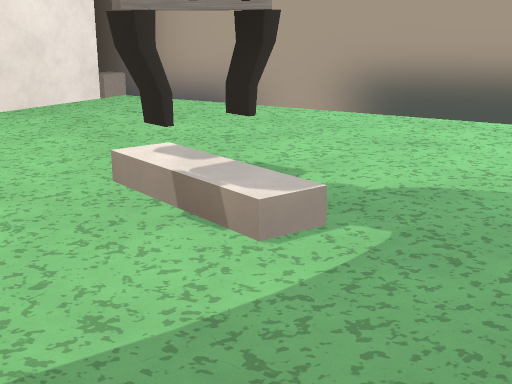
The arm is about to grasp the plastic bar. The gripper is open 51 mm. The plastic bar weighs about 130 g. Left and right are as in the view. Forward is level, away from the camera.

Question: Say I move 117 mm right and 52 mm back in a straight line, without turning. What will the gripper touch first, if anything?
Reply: Nothing
